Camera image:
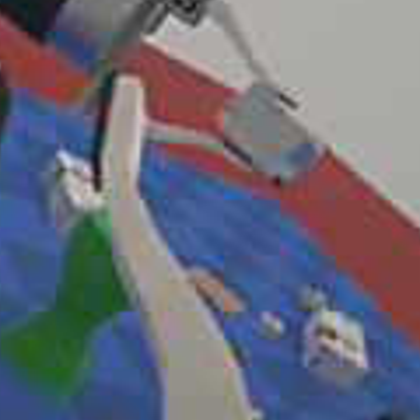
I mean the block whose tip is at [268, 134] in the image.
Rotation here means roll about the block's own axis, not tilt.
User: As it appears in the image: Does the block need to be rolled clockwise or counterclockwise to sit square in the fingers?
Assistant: Counterclockwise
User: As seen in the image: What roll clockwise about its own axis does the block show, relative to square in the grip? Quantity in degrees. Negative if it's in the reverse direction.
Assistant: 13
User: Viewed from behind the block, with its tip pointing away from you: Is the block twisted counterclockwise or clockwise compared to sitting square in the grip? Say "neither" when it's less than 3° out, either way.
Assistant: Counterclockwise
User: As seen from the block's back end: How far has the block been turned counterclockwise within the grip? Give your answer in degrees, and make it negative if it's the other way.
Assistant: 13
